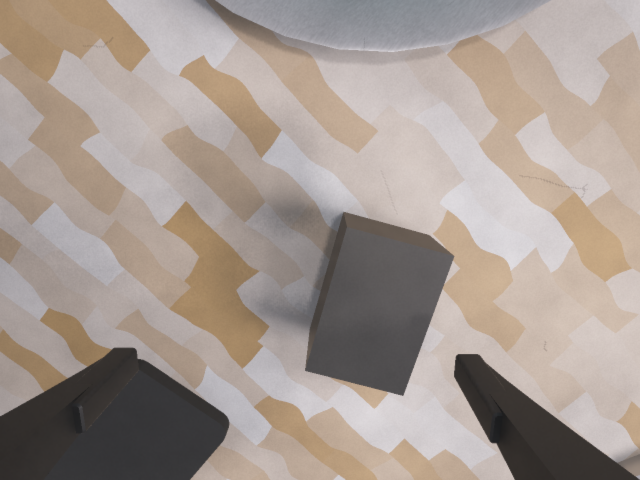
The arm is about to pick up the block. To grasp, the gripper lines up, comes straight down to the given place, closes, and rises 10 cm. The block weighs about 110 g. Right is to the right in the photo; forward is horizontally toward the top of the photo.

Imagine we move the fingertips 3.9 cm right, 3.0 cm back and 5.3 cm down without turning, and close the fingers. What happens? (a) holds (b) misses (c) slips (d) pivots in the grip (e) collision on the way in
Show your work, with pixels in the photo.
Open fingertips: [283, 359] and [497, 363]
Their height above the table: 3.2 cm
Way in: clear.
The fingers overlap it by 0.9 cm from their tips.
Width at the pads: 4.5 cm
Once gripped, the pads press on it head-on.
Weight: about 110 g
Center of mass: [371, 298], 2.8 cm horizontally from the middle of where it's gripped
The pads can hold that.
Answer: a

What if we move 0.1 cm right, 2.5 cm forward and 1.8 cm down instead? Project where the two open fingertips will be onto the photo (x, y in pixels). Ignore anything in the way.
[158, 267] and [444, 271]
